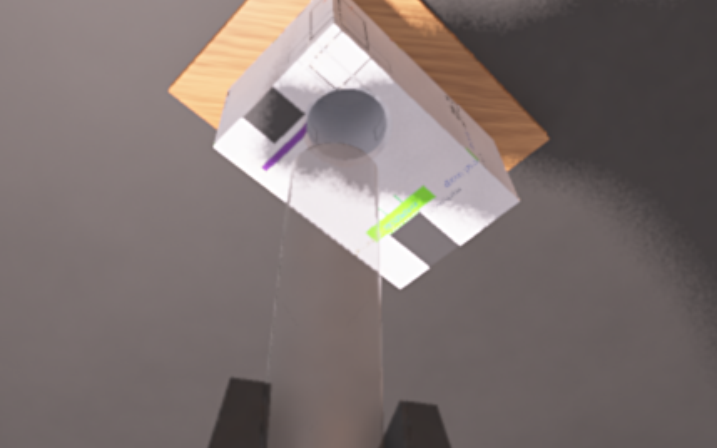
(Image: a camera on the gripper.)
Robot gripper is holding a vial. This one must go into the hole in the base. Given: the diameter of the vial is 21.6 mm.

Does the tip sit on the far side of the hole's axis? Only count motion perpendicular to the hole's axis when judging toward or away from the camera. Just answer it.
No

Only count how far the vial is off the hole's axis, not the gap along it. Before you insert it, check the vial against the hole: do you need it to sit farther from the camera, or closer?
Farther

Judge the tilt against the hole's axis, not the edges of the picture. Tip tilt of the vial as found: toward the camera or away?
As found, the tip is tilted 11° toward the camera.

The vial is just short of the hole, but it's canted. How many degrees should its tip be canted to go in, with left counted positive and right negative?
+4°
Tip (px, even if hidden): (334, 173)
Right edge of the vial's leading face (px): (374, 173)
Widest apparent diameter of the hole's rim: 81 px
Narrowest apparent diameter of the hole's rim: 71 px
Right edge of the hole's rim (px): (387, 125)
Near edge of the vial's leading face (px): (331, 143)
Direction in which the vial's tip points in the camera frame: [0.04, -0.74, 0.67]
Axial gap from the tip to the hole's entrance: 25.2 mm
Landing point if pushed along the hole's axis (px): (332, 124)
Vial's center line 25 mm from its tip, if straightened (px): (336, 236)
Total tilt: 11°
